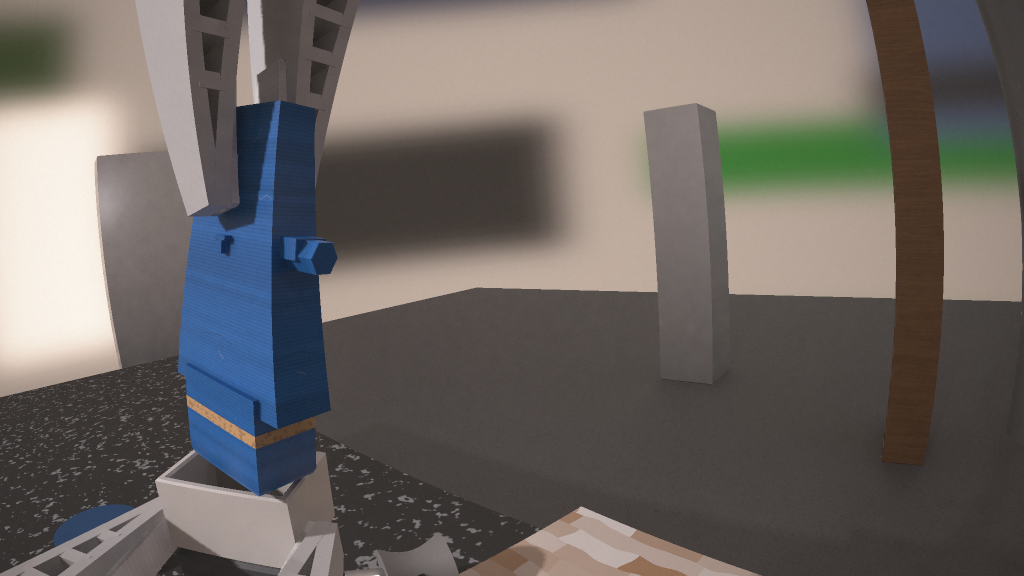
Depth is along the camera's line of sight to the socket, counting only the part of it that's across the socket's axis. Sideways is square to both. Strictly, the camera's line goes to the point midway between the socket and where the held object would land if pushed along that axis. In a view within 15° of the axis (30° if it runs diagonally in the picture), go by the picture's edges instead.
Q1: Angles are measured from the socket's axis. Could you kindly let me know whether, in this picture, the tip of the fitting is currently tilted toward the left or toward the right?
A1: The tip is tilted toward the left.
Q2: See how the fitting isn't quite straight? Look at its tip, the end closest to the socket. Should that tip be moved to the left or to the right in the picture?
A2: Right
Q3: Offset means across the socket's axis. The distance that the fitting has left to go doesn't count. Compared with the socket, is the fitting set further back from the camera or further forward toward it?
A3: Further forward
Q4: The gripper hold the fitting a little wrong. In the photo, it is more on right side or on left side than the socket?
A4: Right side
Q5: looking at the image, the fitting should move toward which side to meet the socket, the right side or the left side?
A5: the left side
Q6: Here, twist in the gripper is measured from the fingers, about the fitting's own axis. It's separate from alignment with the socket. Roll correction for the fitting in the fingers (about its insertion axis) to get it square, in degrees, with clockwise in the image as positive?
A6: 4°
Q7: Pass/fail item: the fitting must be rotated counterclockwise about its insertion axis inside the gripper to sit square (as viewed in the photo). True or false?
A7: False
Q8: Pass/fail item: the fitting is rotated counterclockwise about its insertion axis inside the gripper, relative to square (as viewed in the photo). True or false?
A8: True
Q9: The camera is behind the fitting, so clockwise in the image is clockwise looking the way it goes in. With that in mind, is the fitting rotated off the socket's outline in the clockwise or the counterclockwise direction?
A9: It's rotated off in the clockwise direction.
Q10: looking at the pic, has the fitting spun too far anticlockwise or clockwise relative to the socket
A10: clockwise
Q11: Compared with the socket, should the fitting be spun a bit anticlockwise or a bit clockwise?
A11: anticlockwise
